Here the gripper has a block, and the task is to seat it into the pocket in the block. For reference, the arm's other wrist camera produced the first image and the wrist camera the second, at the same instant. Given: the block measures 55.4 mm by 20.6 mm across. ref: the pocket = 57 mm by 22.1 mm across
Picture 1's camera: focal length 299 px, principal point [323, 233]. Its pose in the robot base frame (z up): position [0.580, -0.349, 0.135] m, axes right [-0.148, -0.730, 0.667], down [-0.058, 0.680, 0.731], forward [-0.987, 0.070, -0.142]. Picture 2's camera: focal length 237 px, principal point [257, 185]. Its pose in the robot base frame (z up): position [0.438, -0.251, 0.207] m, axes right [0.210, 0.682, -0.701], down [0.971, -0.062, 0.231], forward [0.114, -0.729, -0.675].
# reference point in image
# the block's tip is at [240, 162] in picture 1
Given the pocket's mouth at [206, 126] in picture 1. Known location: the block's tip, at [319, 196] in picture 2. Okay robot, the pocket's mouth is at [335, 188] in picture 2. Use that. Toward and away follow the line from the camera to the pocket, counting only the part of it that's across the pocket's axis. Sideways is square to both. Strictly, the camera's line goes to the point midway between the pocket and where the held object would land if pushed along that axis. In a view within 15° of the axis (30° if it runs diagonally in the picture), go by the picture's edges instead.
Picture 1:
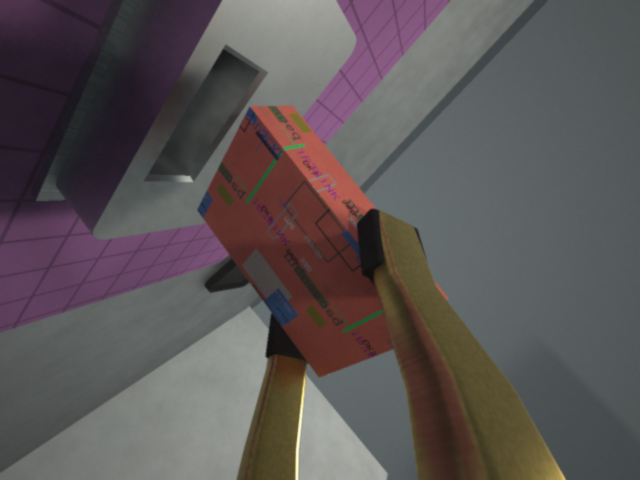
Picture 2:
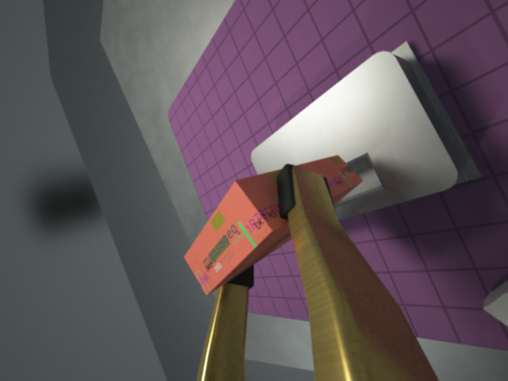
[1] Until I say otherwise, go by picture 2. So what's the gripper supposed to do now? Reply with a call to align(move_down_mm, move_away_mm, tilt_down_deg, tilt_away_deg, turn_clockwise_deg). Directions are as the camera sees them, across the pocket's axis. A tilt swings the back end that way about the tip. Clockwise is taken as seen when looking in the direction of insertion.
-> align(0.1, -0.6, 0, 5, 18)
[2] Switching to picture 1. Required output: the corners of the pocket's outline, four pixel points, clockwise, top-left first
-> [226, 52], [262, 74], [192, 178], [150, 177]
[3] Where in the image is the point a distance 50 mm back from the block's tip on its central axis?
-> [318, 264]
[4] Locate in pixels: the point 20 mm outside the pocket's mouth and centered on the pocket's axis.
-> [237, 161]
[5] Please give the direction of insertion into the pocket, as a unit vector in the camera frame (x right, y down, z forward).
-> [-0.67, -0.73, 0.14]
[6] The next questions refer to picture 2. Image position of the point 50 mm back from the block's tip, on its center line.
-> [273, 219]
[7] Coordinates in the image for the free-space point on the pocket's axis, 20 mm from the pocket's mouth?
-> [321, 195]
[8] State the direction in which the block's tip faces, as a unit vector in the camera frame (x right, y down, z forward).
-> [0.65, -0.19, 0.74]
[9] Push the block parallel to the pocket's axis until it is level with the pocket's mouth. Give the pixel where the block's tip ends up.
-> [335, 188]
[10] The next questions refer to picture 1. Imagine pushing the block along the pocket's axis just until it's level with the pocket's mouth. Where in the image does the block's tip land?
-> [207, 125]
